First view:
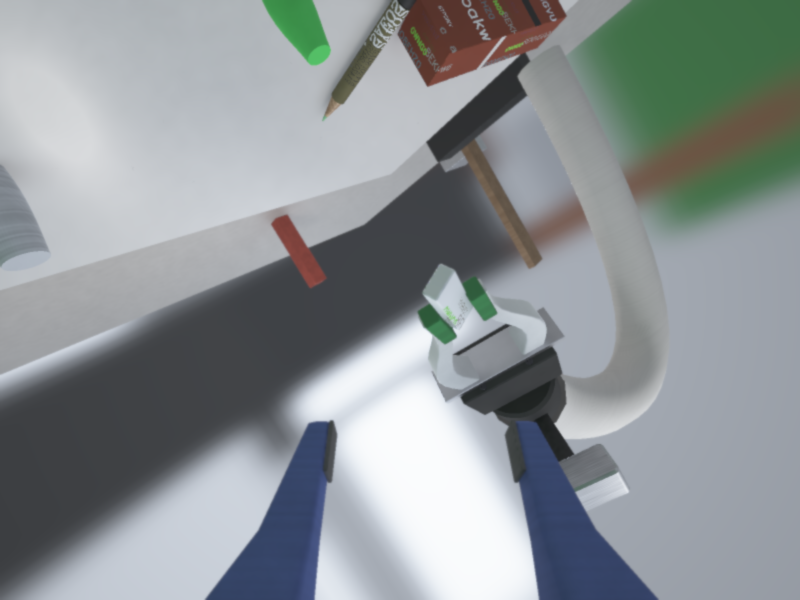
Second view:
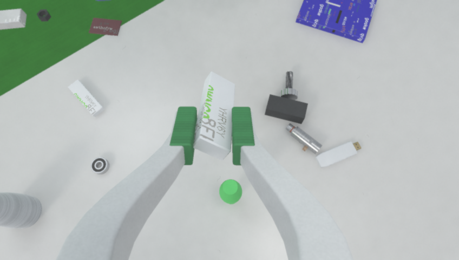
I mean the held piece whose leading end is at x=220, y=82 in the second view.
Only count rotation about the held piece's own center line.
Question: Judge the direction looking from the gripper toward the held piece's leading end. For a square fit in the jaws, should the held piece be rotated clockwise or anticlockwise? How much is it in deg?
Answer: anticlockwise, 31°

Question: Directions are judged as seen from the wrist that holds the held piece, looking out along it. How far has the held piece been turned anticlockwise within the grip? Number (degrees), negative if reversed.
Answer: -31

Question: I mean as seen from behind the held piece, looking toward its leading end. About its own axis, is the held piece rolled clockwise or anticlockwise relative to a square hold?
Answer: clockwise

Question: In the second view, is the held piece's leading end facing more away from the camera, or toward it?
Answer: away

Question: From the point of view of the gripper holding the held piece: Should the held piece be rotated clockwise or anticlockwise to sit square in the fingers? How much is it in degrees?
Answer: anticlockwise, 31°
